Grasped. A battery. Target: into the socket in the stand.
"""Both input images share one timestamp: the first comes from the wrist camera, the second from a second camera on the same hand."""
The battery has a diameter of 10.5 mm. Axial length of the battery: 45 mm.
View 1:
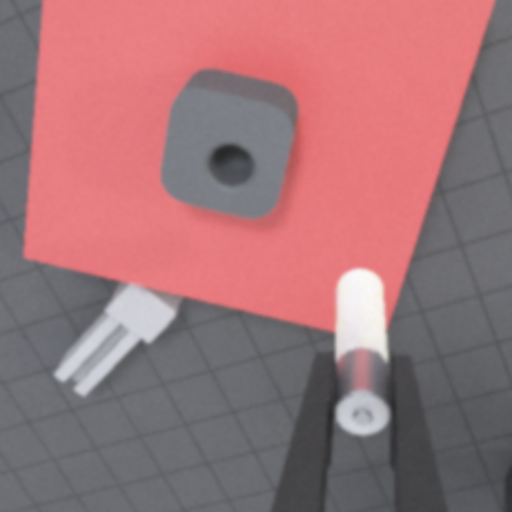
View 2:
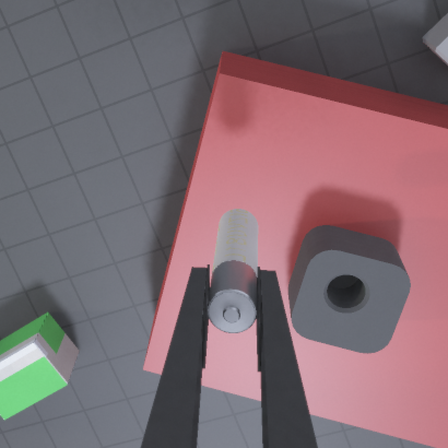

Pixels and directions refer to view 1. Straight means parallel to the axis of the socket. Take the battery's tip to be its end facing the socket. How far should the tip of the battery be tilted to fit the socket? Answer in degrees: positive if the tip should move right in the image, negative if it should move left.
+2°
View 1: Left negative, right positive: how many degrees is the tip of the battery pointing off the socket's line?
-2°
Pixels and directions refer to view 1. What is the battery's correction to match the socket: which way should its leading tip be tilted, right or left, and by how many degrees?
Right, 2 degrees
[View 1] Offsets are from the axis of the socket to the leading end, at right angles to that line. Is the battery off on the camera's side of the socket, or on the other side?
the other side
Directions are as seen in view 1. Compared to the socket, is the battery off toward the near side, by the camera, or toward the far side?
Toward the far side, 19 mm.
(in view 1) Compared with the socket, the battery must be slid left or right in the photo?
Left
